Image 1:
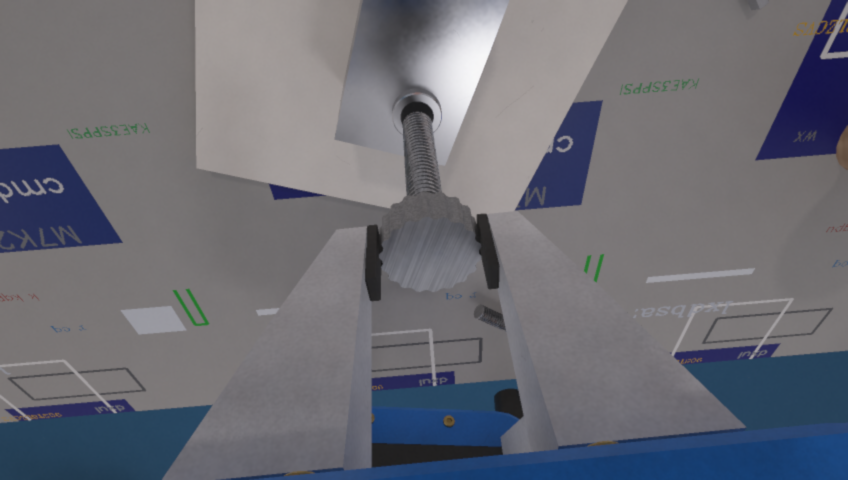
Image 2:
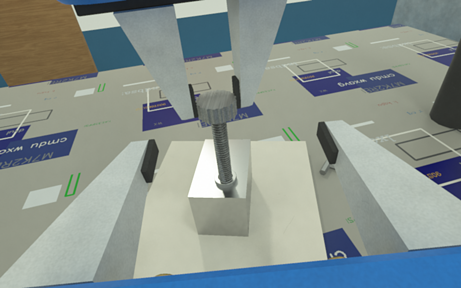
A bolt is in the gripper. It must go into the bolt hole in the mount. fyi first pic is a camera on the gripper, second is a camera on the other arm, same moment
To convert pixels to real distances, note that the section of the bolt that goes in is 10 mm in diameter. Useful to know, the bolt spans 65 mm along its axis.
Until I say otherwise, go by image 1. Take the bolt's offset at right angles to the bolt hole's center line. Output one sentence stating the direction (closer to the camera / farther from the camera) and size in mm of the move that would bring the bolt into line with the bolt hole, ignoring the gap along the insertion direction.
Move it 2.6 mm closer to the camera.
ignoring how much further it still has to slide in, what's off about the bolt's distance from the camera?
it's too far
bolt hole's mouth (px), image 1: (417, 117)
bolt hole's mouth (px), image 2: (225, 176)
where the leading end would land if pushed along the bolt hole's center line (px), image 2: (225, 178)
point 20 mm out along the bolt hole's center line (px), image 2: (222, 155)
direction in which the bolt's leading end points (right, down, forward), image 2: [0.07, 0.79, 0.61]
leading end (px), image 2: (225, 178)
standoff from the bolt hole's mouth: 0.2 mm
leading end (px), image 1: (417, 124)
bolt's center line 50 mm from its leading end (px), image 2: (218, 120)
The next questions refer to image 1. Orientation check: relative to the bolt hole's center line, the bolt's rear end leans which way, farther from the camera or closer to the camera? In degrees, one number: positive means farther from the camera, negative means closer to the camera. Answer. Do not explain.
0
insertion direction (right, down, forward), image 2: [0.07, 0.79, 0.61]
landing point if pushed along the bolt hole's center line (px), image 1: (417, 124)
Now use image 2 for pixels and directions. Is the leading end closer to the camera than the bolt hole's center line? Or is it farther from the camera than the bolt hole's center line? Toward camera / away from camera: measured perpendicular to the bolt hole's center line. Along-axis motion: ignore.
closer
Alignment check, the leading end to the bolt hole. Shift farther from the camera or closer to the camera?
farther
